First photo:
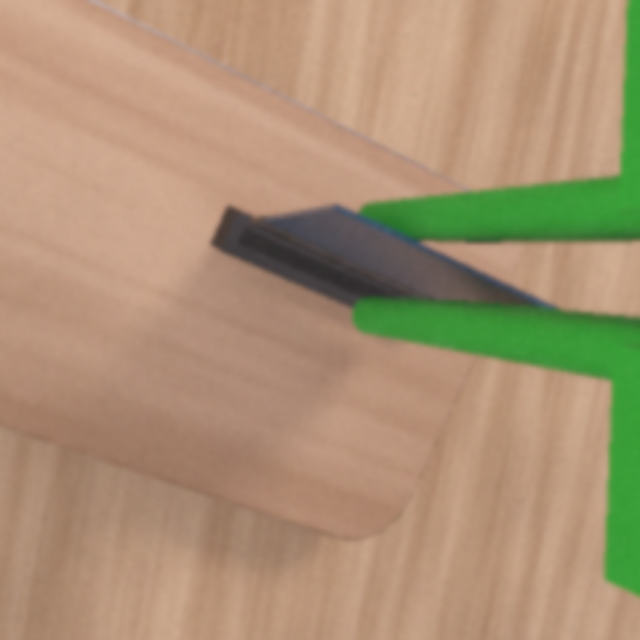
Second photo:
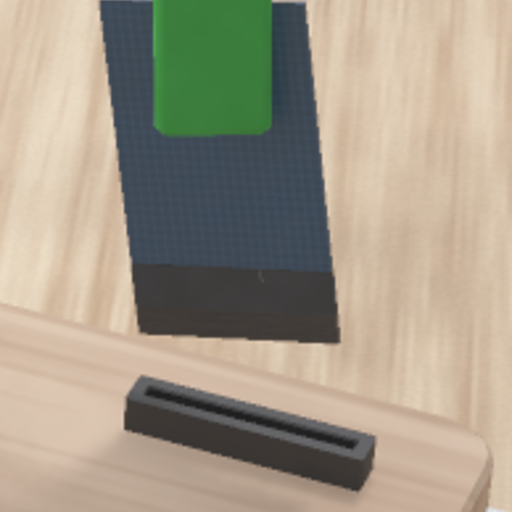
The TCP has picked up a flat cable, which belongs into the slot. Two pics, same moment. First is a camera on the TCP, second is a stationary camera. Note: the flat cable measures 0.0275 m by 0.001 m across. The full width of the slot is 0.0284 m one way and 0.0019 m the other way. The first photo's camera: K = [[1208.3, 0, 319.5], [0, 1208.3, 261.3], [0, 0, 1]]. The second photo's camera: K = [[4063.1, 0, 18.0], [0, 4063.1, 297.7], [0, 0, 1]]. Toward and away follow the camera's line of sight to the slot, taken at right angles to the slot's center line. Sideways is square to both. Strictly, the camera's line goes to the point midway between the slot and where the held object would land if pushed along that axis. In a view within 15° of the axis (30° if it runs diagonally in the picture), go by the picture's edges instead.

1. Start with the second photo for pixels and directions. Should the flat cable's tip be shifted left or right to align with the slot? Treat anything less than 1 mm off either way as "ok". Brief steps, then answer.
Tip at (239, 337), slot at (250, 417)
Gap along the axis ≈ 9.9 mm
Pushed straight in, it lands at (233, 401)
Its miss has a component of 18.5 px left
Scale that way ≈ 7.73 px/mm
Offset = 18.5 / 7.73 = 2.4 mm
Final answer: right
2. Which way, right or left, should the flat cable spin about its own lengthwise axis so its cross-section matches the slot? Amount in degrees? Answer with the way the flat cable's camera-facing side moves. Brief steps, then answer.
Across its tip, its midline runs from (141, 332) to (338, 342)
Matched to the slot, that would run from (141, 333) to (338, 342)
So it's rolled about 1° left
Final answer: right, 1 degree
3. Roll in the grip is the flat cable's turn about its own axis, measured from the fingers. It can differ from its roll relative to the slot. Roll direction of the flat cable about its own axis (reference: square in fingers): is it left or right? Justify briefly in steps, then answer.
Across its tip, its midline runs from (141, 332) to (338, 342)
Square in the fingers, that would run from (134, 348) to (343, 326)
So it's rolled about 22° left
Final answer: left
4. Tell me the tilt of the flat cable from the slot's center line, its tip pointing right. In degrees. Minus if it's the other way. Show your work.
Tip at (239, 337)
20 mm back along its center line: (222, 193)
If it were straight, that would be at (250, 205)
The difference has a component of 29.2 px left
At about 7.92 px/mm, that's 29.2 / 7.92 = 3.7 mm
Its tail end leans asin(3.7 / 20) = 11° that way, so its tip points right
Final answer: 11
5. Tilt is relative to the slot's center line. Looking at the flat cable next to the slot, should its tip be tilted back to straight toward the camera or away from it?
Its tip should be tilted back away from the camera.
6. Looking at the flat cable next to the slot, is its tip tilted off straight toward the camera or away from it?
Its tip is tilted off toward the camera.
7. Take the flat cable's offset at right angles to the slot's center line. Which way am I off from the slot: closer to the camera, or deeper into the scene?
Deeper into the scene.
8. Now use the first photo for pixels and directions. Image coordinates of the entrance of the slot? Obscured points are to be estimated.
(332, 276)
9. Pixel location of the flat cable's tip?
(349, 265)
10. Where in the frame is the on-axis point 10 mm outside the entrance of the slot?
(362, 292)
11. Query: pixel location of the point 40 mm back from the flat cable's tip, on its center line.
(450, 269)
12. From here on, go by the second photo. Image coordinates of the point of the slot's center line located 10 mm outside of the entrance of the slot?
(256, 353)
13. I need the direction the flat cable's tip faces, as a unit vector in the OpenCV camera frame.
[0.12, 0.92, 0.38]
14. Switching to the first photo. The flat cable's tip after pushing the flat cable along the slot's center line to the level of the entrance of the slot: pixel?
(320, 250)
